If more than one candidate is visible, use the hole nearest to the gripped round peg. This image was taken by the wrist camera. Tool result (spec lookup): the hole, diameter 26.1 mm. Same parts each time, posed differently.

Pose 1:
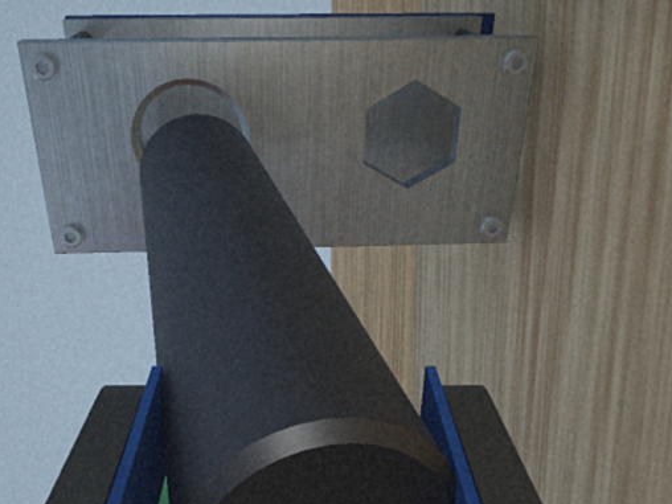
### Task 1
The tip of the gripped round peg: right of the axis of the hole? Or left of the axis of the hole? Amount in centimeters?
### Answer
right, 0.33 cm
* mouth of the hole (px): (190, 139)
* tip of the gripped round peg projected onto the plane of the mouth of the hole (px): (204, 141)
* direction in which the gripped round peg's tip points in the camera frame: [-0.21, -0.47, 0.86]

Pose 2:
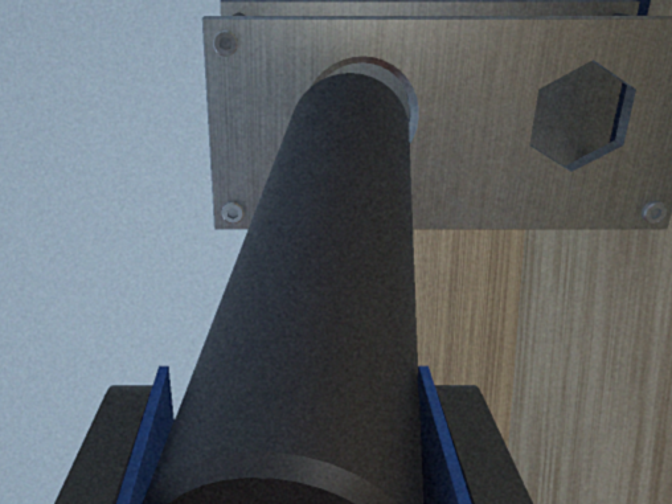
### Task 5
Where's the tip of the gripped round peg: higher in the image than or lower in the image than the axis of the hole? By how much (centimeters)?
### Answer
higher, 0.35 cm
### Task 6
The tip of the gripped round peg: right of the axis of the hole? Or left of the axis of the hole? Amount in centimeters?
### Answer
left, 0.48 cm
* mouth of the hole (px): (360, 118)
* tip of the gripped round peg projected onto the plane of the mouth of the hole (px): (341, 103)
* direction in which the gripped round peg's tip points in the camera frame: [0.12, -0.56, 0.82]
